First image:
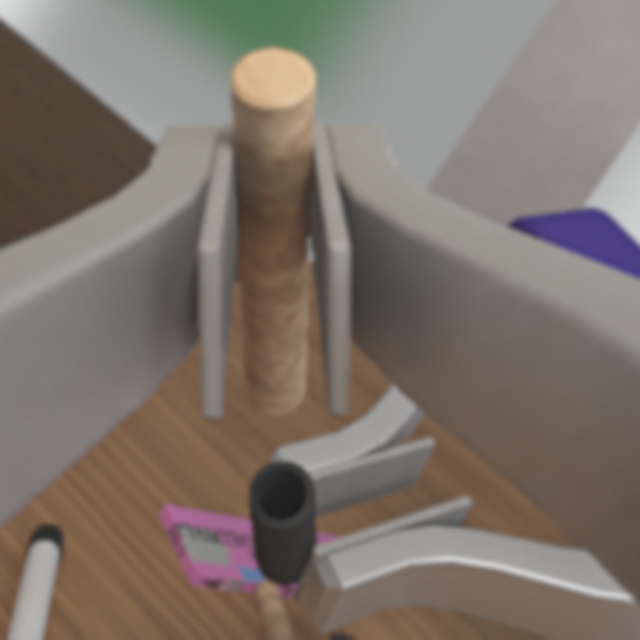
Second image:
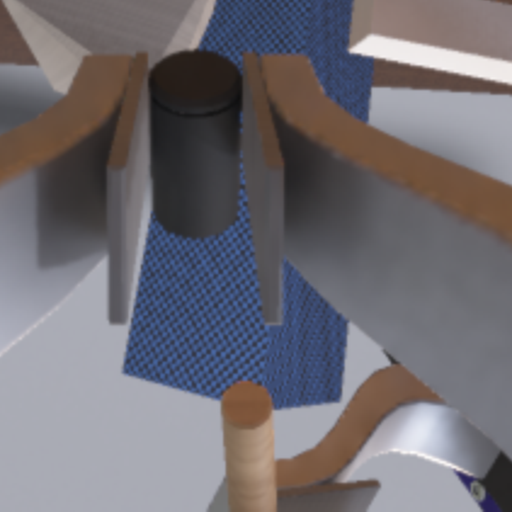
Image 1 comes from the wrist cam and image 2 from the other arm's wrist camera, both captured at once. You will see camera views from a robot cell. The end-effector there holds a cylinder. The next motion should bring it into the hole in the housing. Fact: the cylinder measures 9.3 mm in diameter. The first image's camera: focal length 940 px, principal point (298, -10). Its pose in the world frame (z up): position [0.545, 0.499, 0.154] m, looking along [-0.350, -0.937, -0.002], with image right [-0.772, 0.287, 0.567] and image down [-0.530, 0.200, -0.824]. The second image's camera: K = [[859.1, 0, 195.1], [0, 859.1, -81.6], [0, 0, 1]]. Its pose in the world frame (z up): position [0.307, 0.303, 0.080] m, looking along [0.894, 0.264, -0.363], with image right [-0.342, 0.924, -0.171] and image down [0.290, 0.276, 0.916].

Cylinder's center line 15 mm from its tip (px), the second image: (249, 455)
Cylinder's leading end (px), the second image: (246, 402)
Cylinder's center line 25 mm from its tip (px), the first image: (274, 290)
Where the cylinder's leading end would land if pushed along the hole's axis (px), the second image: (254, 188)
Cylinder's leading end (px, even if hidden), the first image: (275, 387)
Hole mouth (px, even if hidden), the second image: (195, 204)
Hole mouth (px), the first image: (281, 493)
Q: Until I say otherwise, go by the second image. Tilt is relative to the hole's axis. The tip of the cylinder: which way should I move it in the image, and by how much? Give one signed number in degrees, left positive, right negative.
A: -4°
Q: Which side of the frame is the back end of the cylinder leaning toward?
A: Right
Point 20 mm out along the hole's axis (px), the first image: (277, 436)
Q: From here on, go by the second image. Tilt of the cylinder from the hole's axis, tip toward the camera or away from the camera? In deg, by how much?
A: 0°
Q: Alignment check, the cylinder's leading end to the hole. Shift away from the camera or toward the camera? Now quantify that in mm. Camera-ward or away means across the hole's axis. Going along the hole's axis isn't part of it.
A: 3.7 mm toward
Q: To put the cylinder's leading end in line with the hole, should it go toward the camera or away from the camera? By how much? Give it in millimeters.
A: 3.7 mm toward
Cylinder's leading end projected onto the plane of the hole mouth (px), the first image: (285, 546)
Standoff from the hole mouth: 50.2 mm
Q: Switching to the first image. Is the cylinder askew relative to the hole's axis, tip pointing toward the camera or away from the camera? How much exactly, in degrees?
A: 3° away
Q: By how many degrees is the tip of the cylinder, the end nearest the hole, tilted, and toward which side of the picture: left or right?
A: 2° to the left
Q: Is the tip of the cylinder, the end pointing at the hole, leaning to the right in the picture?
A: No
